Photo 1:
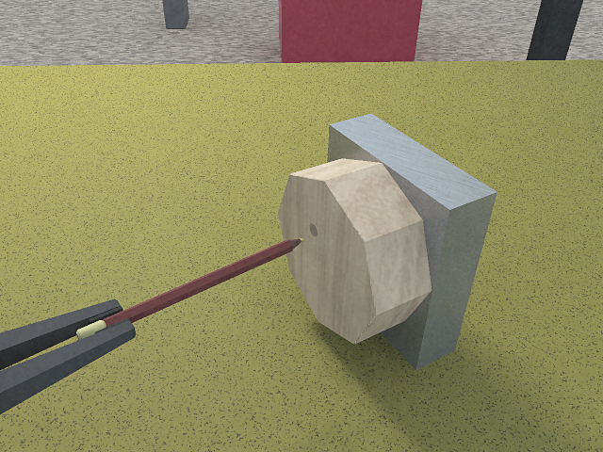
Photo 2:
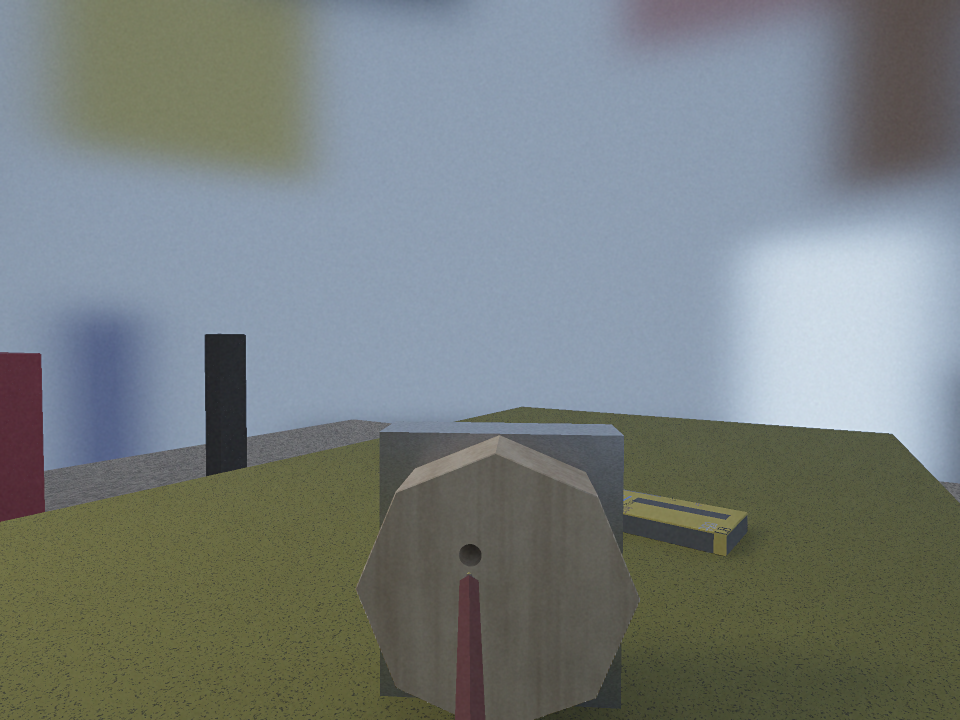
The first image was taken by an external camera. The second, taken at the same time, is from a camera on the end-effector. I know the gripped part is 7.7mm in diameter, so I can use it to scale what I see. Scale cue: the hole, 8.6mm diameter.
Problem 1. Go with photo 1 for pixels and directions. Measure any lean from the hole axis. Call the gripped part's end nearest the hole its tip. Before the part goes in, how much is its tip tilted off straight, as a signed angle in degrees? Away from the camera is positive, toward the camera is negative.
+4.3°
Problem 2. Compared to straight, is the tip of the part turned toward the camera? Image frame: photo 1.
No
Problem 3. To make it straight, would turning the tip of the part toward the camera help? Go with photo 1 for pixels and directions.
Yes
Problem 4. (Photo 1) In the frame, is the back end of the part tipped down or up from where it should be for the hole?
down
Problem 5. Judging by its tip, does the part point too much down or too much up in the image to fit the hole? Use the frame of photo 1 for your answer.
up
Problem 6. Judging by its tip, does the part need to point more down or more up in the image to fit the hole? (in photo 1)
down
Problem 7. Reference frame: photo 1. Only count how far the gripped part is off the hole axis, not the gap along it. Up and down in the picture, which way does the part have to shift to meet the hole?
Up
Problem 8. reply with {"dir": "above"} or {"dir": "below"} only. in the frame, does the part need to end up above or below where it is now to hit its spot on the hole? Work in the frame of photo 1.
{"dir": "above"}
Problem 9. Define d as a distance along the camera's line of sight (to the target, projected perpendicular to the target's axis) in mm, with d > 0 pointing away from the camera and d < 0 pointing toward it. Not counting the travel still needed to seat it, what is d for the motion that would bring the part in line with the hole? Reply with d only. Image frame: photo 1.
-2.5
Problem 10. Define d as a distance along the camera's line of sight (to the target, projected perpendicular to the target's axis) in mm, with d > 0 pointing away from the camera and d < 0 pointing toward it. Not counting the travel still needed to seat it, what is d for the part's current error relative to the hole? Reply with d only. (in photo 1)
2.5
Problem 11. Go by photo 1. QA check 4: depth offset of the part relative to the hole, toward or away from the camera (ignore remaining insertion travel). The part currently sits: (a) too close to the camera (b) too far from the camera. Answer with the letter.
b
